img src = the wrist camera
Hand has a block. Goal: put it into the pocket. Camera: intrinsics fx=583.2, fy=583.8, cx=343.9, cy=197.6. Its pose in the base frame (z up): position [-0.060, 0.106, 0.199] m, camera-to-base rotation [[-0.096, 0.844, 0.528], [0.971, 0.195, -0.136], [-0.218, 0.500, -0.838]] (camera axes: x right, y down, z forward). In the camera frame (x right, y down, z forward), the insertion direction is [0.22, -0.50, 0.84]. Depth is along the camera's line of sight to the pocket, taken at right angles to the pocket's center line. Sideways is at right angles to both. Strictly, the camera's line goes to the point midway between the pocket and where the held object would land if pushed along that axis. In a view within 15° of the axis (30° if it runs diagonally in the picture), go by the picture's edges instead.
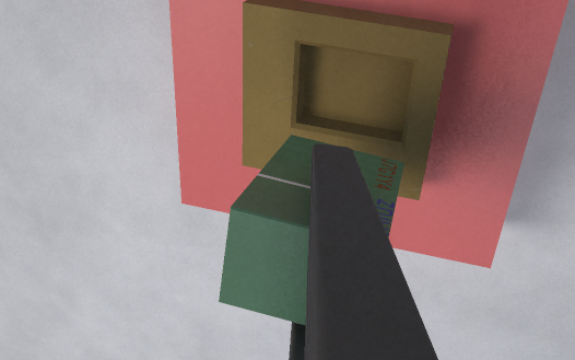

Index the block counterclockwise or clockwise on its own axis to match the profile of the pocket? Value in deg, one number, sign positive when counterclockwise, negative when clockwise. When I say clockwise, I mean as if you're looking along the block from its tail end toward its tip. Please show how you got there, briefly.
Across its tip, its midline runs from (285, 172) to (394, 200)
Matched to the pocket, that would run from (284, 176) to (395, 196)
So it's rolled about 4° clockwise
Final answer: 4
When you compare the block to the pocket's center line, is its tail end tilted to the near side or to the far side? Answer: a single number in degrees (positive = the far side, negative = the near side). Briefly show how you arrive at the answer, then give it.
If it were straight, the block would be seen about 32° from end-on
It's seen about 24° from end-on
Its tail end leans 32 - 24 = 8° to the near side, so its tip points to the far side
Final answer: -8
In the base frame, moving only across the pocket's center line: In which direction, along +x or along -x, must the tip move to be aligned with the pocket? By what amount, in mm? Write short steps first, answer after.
Move right ≈ -8.7 mm, along [0.33, 0.94, 0.00]
Move to the far side ≈ -12.7 mm, along [0.94, -0.33, 0.00]
x: -8.7 × 0.33 + -12.7 × 0.94 = -14.8 mm
Final answer: 14.8 mm -x
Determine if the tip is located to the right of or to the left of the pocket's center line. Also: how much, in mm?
8.7 mm right
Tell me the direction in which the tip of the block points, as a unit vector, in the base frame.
[0.13, -0.04, -0.99]
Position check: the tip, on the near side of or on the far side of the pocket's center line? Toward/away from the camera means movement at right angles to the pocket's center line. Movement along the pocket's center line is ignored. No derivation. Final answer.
Far side
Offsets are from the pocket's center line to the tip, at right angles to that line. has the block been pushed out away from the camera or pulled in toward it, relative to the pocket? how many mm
pushed out away from the camera, 12.7 mm
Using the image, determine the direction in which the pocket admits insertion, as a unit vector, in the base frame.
[0.00, 0.00, -1.00]
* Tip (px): (339, 186)
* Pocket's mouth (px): (351, 95)
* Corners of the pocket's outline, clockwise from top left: (299, 44), (413, 63), (400, 144), (294, 124)
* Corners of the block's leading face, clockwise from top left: (291, 134), (404, 161), (385, 235), (279, 208)
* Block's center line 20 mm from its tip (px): (325, 218)
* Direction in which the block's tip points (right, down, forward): [0.16, -0.39, 0.91]
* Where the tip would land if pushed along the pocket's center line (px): (359, 143)
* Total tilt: 8°
